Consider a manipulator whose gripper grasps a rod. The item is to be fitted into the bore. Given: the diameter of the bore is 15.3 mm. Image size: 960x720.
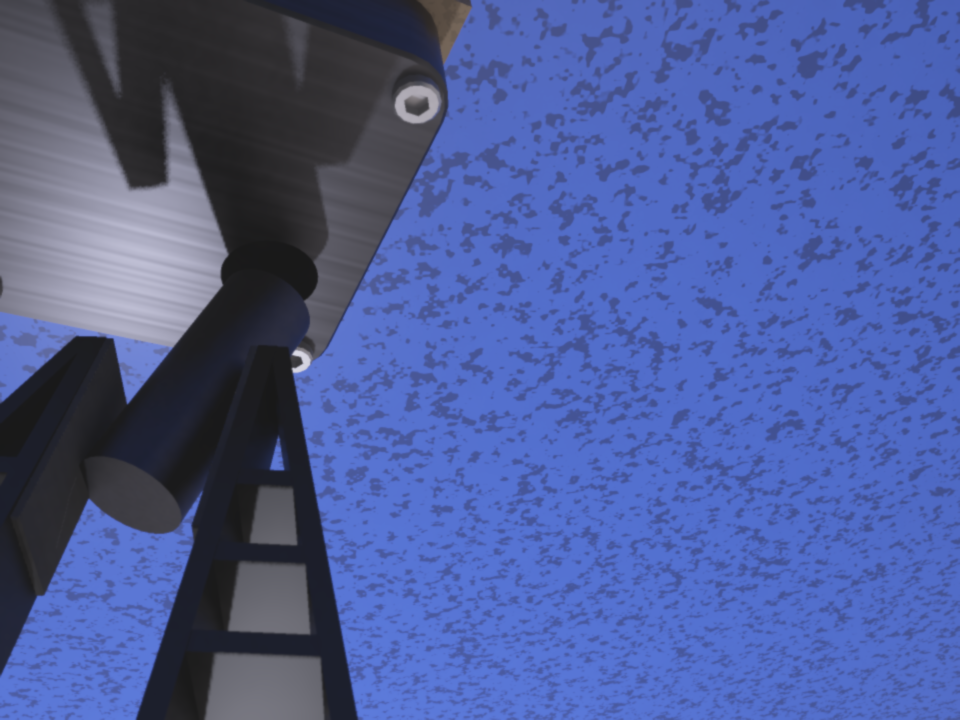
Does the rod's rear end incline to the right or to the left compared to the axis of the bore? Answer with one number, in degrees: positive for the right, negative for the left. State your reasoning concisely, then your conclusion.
Tip at [266, 307]
30 mm back along its center line: [166, 445]
If it were straight, that would be at [260, 465]
The difference has a component of 95.5 px to the left
At about 7.73 px/mm, that's 95.5 / 7.73 = 12.4 mm
Its rear end leans asin(12.4 / 30) = 24° that way, so its tip points to the right
Final answer: -24
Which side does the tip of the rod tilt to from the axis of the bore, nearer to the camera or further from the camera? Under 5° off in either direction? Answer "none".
none
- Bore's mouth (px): [269, 276]
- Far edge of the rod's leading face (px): [265, 339]
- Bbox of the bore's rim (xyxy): [220, 240, 318, 310]
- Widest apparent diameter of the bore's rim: 98 px
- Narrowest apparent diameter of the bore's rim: 69 px
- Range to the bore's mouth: 15.8 cm
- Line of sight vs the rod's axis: 49°
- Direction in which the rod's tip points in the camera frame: [0.29, -0.65, 0.70]
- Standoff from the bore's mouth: 6.9 mm
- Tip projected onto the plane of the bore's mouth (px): [267, 276]
